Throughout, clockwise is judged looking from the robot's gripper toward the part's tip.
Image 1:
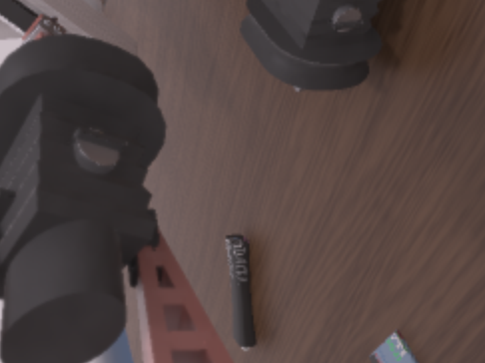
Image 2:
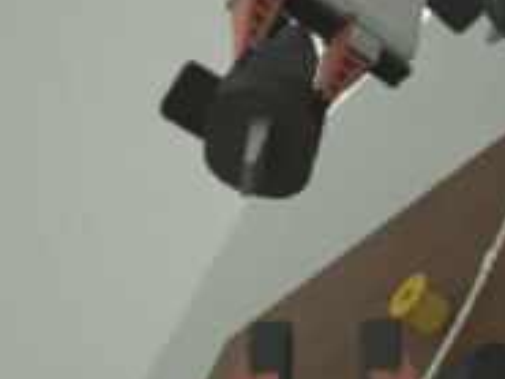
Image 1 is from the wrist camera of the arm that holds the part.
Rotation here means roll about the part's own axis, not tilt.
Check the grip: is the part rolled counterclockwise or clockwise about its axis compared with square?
clockwise
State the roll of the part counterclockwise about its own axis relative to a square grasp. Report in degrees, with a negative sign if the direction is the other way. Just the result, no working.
-25.5
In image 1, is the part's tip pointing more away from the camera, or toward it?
away
